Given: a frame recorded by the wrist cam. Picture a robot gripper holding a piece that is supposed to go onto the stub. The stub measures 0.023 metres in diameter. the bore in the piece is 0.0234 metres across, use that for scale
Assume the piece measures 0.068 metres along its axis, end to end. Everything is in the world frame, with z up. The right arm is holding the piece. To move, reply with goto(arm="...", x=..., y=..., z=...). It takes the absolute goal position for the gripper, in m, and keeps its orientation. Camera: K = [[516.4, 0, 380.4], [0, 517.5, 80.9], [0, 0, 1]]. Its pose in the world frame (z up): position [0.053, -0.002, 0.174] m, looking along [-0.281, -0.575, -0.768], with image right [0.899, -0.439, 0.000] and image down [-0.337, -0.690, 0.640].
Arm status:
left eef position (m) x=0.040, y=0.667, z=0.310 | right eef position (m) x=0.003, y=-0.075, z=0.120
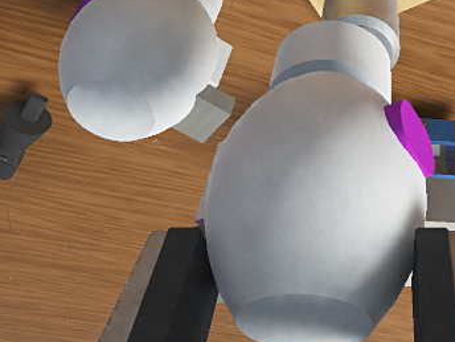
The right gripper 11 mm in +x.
goto(arm="right", x=0.014, y=-0.075, z=0.120)
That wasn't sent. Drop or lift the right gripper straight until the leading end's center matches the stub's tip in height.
goto(arm="right", x=0.003, y=-0.075, z=0.114)
